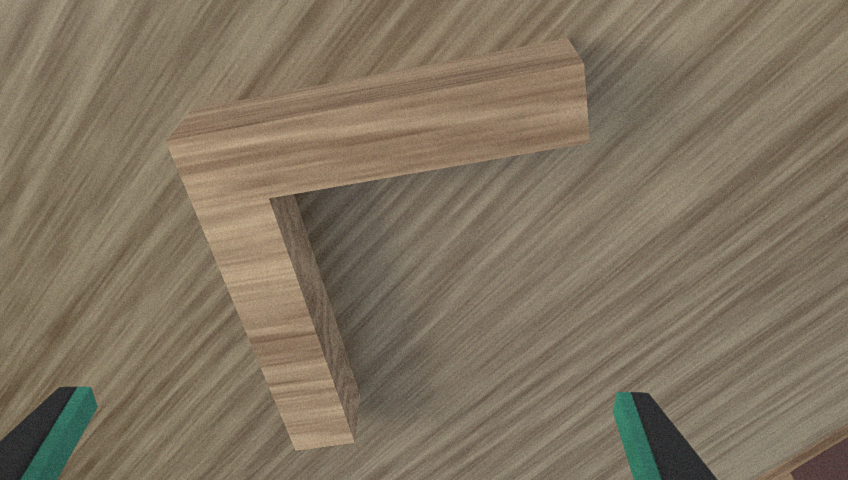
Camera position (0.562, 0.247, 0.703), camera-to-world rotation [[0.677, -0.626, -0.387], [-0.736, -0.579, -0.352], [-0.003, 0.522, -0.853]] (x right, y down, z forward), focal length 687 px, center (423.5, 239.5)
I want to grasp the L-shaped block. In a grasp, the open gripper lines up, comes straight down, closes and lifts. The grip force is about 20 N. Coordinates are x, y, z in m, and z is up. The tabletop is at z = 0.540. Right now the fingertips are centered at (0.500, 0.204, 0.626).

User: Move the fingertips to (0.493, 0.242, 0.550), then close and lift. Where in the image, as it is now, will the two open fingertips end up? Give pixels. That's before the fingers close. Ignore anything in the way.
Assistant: (66, 94) and (408, 98)

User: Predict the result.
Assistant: A finger hits the L-shaped block on the way in.

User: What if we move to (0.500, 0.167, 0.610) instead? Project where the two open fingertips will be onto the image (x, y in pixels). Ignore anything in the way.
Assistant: (302, 432) and (716, 436)

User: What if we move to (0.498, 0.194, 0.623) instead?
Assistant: (149, 416) and (636, 421)

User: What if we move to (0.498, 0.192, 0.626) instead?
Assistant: (154, 435) and (650, 440)

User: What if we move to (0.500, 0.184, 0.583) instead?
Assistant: (260, 299) and (626, 303)

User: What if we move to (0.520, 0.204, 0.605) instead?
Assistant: (207, 239) and (679, 244)

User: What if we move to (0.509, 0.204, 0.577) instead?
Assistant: (213, 204) and (594, 208)

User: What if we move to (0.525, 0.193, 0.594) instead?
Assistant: (287, 224) and (718, 229)
